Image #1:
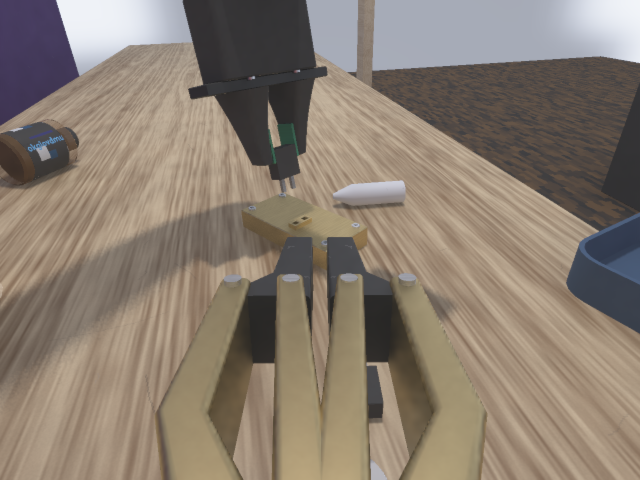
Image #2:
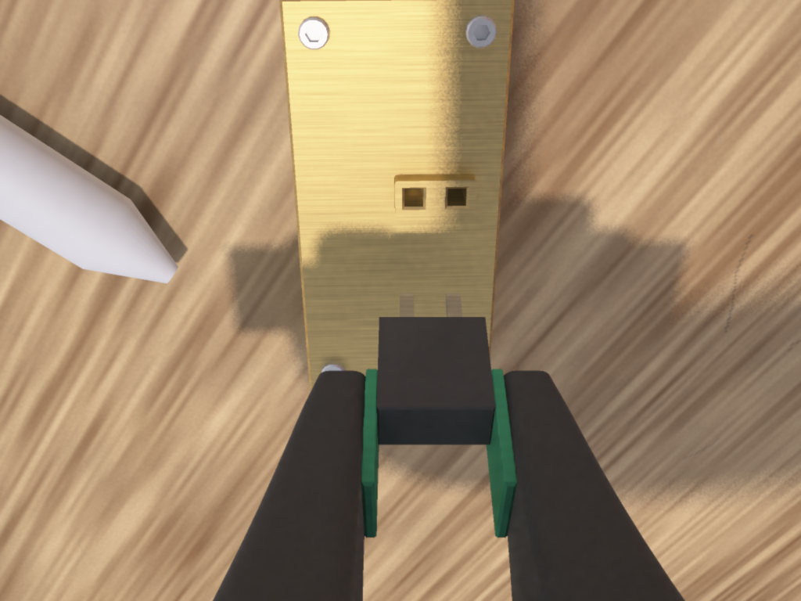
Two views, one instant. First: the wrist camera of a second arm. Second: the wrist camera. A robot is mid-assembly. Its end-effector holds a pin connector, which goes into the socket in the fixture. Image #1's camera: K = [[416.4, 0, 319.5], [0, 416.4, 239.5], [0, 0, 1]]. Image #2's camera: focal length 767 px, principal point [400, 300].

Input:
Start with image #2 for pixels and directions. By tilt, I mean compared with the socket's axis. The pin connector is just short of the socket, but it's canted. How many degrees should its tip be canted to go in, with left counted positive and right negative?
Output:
+4°
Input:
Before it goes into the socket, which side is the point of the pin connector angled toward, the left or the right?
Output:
It's angled toward the right.
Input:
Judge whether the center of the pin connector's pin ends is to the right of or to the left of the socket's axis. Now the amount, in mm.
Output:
left, 3.6 mm
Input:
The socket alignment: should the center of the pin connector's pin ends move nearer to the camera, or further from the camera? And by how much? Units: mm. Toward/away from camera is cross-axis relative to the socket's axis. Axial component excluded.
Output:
nearer, 10.8 mm
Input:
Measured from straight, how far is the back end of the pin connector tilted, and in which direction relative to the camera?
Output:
13°, away from the camera
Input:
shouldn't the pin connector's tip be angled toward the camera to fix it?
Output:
no
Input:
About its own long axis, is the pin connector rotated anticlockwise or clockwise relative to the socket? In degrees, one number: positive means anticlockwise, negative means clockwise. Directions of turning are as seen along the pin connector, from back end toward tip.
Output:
0
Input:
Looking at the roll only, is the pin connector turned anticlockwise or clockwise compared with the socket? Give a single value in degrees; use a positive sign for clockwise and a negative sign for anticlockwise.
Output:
0
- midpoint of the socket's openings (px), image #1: [300, 220]
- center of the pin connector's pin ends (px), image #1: [288, 190]
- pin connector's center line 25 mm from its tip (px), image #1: [281, 151]
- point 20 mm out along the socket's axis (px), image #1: [298, 191]
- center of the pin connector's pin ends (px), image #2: [429, 298]
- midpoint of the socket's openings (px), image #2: [435, 198]
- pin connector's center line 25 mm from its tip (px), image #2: [434, 412]
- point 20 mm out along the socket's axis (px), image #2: [444, 246]
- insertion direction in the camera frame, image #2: [-0.03, -0.50, 0.86]
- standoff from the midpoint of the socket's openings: 17.2 mm
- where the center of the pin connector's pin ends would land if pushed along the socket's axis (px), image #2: [424, 253]
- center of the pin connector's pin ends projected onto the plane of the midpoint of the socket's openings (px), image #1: [290, 213]
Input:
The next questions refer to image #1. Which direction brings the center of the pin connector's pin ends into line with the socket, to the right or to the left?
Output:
right
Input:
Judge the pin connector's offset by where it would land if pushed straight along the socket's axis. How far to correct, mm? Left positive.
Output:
-6.0 mm
